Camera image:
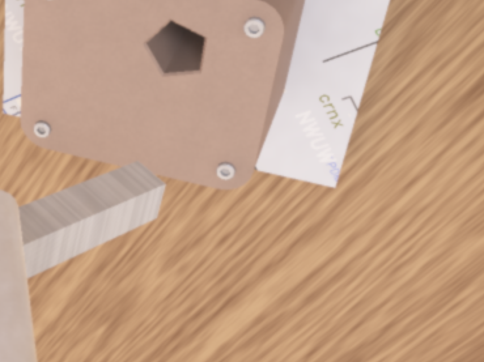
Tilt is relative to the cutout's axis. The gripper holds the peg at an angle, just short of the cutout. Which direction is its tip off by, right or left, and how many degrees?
Right, 22 degrees
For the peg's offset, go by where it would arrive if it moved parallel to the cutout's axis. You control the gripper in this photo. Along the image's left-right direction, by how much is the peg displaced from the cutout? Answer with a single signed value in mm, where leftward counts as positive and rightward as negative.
-6 mm
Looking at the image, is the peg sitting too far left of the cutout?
No
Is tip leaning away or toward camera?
away
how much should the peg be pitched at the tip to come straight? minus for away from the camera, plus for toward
+12°
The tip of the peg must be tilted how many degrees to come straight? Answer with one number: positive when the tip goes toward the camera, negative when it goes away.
+12°
